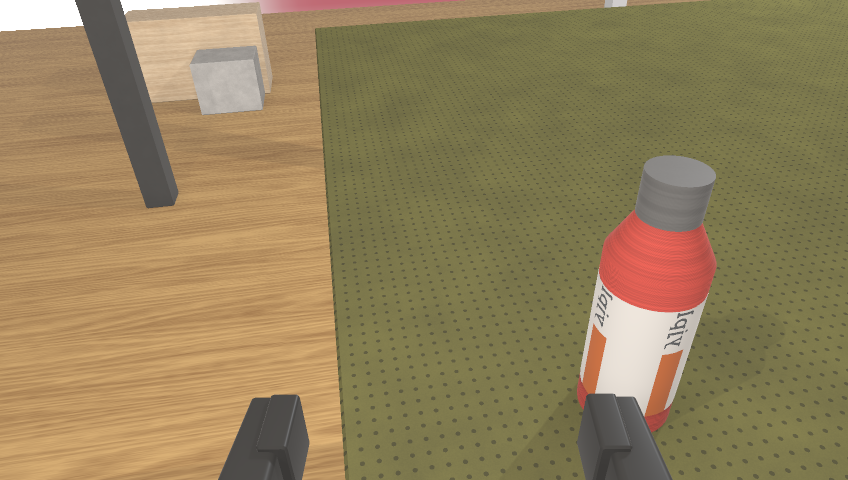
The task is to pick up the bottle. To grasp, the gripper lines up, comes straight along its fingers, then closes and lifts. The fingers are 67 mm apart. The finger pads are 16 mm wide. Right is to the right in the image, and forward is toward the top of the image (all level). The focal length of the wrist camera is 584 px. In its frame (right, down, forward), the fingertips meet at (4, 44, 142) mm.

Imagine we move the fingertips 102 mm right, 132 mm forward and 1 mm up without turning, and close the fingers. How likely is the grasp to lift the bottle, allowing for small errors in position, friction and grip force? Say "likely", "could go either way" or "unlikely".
likely
